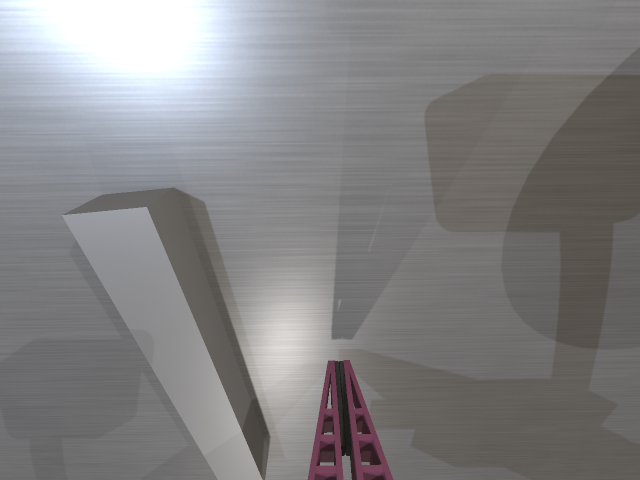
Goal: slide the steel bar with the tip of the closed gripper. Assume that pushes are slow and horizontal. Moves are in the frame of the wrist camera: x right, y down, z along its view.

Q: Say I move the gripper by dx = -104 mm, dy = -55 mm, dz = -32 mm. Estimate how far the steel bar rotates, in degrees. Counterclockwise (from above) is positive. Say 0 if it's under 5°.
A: 23

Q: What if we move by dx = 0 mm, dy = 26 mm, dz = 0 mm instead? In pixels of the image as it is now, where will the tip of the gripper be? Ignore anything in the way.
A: (338, 419)

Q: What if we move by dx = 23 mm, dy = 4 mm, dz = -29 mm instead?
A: (404, 408)

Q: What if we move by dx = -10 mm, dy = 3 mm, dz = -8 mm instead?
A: (316, 380)
